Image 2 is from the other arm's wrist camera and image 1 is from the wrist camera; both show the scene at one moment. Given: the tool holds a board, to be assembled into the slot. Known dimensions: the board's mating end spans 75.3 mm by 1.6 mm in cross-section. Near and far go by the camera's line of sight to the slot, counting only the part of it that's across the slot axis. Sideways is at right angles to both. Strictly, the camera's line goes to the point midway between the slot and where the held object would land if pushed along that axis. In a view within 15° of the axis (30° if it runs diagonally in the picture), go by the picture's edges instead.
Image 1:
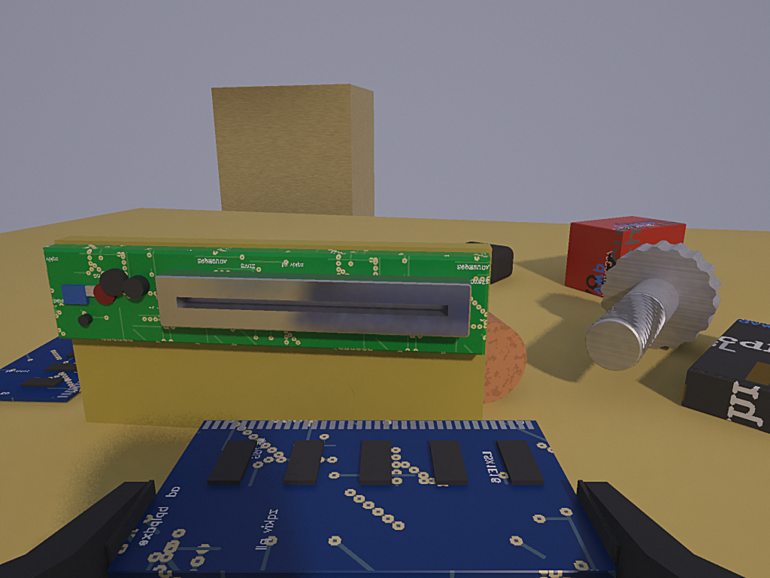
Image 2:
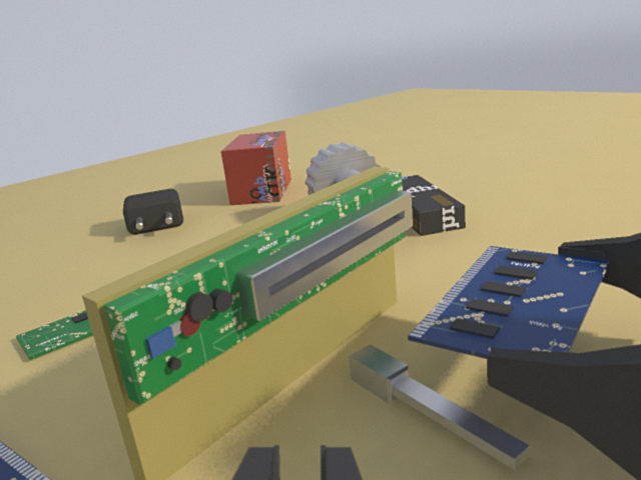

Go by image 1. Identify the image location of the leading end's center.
(370, 423)

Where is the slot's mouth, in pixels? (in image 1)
(309, 306)

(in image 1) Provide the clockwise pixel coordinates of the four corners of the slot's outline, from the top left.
(176, 297), (447, 305), (447, 316), (177, 307)

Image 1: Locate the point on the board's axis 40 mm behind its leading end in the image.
(363, 557)

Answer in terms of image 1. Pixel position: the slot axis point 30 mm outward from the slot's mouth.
(277, 347)

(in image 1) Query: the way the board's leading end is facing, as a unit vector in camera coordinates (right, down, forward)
[0.00, -0.27, 0.96]

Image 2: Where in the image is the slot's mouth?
(346, 247)

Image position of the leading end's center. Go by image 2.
(454, 286)

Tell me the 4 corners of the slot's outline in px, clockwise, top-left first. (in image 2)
(268, 287), (404, 210), (404, 217), (270, 296)

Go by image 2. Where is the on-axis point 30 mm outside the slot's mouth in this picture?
(420, 263)

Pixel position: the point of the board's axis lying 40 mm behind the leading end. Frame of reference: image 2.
(575, 307)

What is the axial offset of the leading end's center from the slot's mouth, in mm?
30.6 mm

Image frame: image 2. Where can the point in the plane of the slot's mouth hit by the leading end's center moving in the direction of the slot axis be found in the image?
(382, 269)

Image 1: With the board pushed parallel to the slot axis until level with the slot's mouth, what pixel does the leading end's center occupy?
(383, 366)

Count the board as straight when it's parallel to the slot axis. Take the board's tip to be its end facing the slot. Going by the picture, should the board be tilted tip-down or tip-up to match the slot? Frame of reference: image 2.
tip-up

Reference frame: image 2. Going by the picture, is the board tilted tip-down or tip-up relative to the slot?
tip-down

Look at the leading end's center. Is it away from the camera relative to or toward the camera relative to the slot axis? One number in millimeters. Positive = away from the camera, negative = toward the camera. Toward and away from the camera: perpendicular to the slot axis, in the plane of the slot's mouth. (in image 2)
26.7

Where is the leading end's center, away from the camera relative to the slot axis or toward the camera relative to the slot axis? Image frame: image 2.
away

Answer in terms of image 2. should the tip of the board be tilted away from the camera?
yes

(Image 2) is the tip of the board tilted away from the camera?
no

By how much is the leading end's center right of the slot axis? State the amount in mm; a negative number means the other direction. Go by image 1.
26.2

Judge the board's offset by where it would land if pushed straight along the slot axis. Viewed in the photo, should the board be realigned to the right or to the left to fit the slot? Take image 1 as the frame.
Left
